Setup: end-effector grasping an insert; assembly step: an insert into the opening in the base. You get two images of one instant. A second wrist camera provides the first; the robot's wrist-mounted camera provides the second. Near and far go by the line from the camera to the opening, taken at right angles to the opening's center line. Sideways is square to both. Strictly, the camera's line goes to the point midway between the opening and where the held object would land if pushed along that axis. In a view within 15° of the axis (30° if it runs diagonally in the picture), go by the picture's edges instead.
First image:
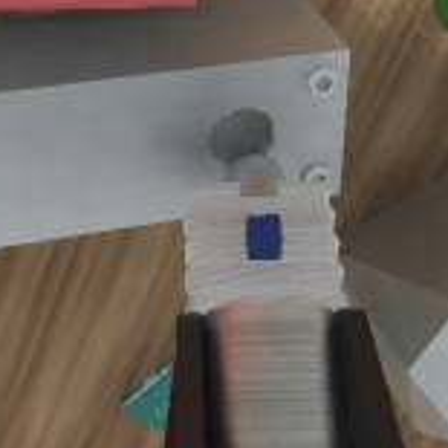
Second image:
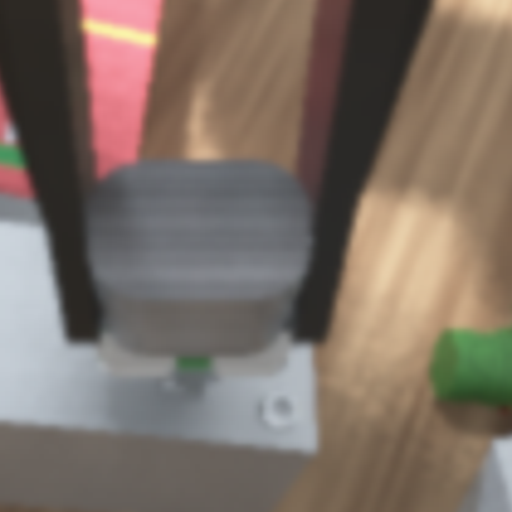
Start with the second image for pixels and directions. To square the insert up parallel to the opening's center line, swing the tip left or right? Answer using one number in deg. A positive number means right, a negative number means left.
-5
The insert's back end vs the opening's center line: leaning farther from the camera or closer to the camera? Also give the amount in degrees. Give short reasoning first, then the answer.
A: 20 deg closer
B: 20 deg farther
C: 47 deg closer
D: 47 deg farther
Tip at [192, 350]
50 mm back along its center line: [197, 256]
If it were straight, that would be at [294, 137]
The difference has a component of 128.7 px closer to the camera
At about 7.36 px/mm, that's 128.7 / 7.36 = 17.5 mm
Its back end leans asin(17.5 / 50) = 20° that way, so its tip points farther from the camera
Answer: A
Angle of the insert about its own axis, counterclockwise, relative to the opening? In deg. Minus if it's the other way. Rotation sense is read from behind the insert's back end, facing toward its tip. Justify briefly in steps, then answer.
Across its tip, its midline runs from [154, 350] to [230, 350]
Matched to the opening, that would run from [154, 349] to [230, 352]
So it's rolled about 2° counterclockwise
Answer: +2
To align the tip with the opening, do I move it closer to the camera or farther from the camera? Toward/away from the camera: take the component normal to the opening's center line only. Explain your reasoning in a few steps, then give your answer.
The second image: tip at [192, 350], opening at [177, 338]
The first image: tip at [254, 173], opening at [242, 140]
Let g be the gap along the axis, d the offset away from the second image's camera, and s the offset to the right in the second image
s ≈ 2.6 mm
In the second image it looks -0.7 mm out along the axis: 0.52 g + 0.85 d - 0.01 s = -0.7
In the first image it looks 6.5 mm out along the axis: 0.58 g - 0.57 d + 0.58 s = 6.5
Solving: g = 4.9 mm, d = -3.8 mm
Answer: Farther
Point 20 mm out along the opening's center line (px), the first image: [274, 201]
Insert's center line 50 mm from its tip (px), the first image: [277, 440]
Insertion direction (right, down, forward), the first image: [-0.23, -0.46, 0.86]
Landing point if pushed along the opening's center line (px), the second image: [184, 366]
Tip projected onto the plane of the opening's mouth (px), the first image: [247, 159]
